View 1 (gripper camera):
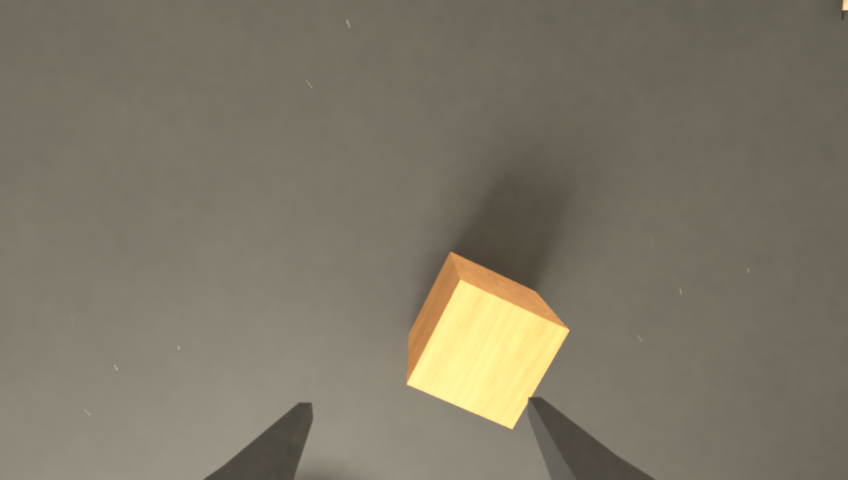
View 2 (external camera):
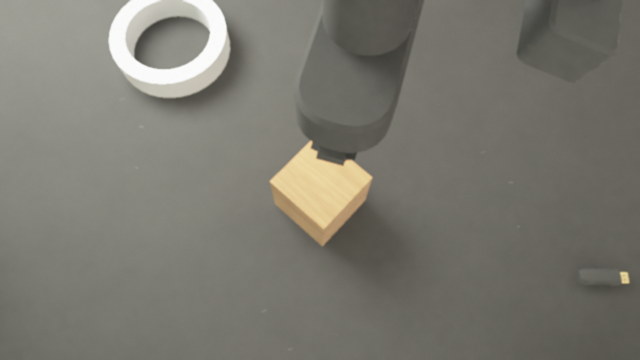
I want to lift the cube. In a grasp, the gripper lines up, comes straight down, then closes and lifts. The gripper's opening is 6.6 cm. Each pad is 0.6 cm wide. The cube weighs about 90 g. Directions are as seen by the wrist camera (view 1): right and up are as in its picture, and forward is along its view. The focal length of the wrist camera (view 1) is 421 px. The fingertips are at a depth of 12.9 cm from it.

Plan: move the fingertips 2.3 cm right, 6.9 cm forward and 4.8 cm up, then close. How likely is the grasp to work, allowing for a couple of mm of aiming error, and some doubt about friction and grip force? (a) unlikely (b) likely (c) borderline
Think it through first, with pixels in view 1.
Open fingertips: (400, 247) and (539, 245)
Their height above the table: 3.0 cm
Way in: clear.
Between the pads: nothing. They close 0.6 cm to the side of it.
Answer: a

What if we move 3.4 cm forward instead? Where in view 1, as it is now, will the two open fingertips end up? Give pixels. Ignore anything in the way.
(335, 374) and (506, 370)

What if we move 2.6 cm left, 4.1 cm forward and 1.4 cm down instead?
(274, 403) and (438, 399)

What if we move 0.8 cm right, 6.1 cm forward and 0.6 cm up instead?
(365, 341) and (511, 338)

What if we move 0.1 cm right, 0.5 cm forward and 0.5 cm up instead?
(321, 388) and (528, 384)
